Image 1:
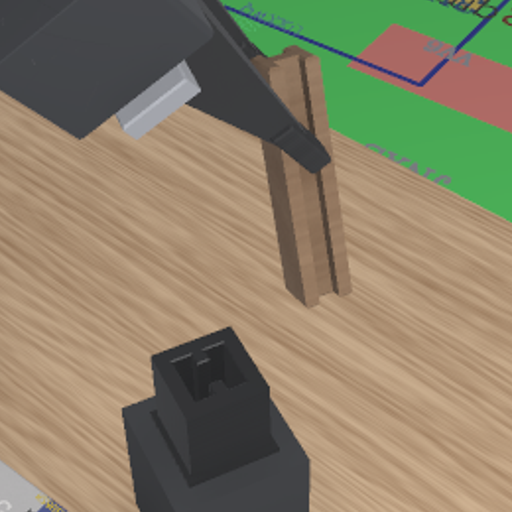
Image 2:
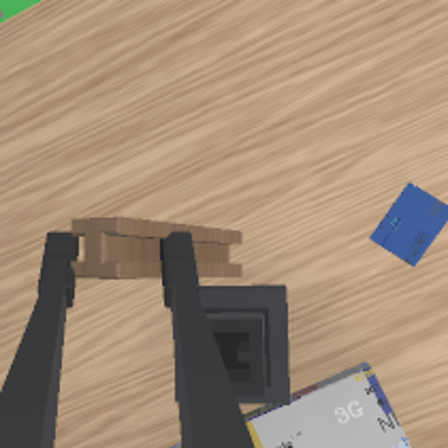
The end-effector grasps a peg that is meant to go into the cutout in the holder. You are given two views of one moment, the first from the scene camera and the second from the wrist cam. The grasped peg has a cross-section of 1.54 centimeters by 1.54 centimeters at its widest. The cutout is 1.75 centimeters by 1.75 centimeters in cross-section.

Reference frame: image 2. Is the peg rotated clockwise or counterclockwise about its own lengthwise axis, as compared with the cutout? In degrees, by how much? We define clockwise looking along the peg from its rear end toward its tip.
1° clockwise

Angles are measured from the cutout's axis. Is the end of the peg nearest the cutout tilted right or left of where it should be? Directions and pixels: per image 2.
right

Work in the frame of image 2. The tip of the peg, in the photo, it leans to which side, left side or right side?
right

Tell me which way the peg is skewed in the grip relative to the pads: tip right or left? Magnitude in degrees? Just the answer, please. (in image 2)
33° right

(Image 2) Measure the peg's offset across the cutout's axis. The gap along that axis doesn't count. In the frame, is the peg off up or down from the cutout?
up
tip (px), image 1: [319, 292]
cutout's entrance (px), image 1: [209, 371]
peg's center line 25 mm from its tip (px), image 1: [307, 219]
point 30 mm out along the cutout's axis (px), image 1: [204, 305]
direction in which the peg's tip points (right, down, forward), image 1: [0.17, 0.88, 0.44]
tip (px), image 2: [221, 254]
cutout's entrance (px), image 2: [224, 356]
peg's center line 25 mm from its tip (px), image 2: [187, 252]
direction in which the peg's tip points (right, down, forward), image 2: [0.55, 0.03, 0.84]
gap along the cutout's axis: 19.0 mm
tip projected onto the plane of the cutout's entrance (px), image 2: [225, 255]
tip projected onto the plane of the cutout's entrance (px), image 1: [318, 333]
